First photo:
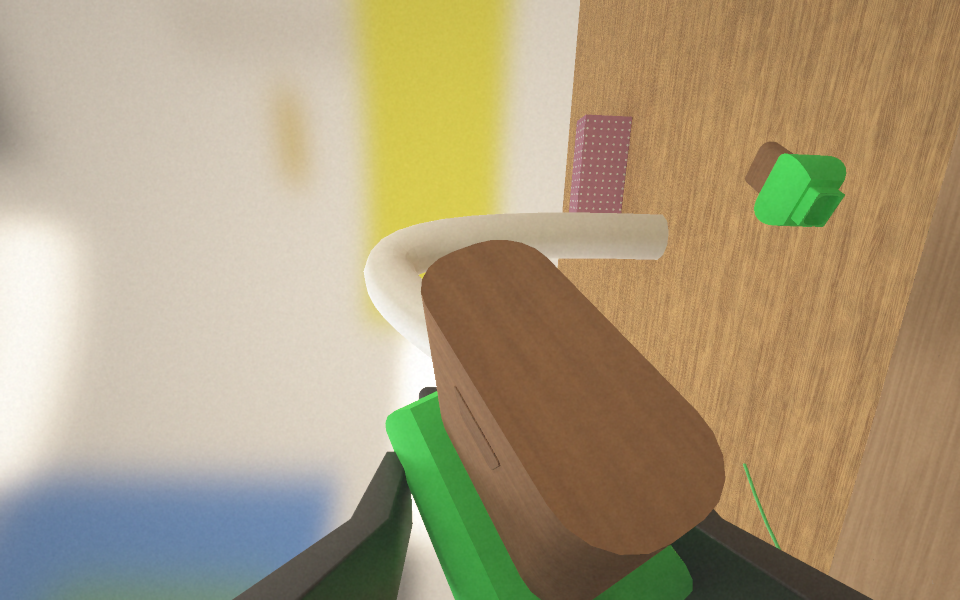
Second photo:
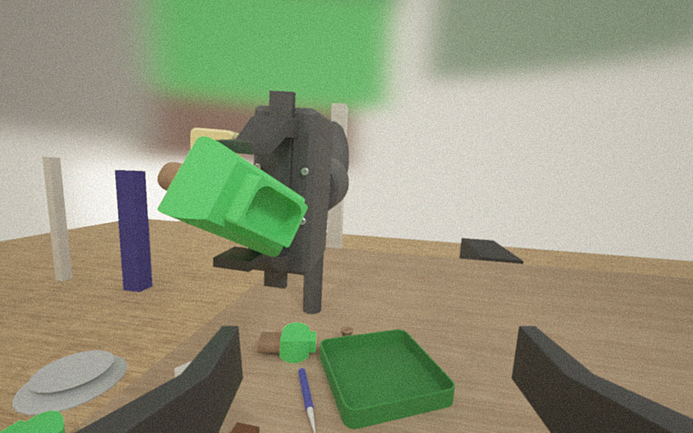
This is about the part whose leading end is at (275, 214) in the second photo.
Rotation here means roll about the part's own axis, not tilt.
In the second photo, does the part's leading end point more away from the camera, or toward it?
toward
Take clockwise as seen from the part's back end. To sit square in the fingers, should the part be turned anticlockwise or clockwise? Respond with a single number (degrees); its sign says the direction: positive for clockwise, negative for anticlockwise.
28.4
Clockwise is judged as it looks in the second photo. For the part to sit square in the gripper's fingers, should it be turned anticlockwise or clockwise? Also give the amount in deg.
28.4 degrees anticlockwise
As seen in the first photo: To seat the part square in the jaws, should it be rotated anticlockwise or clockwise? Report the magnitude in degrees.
28.4 degrees clockwise
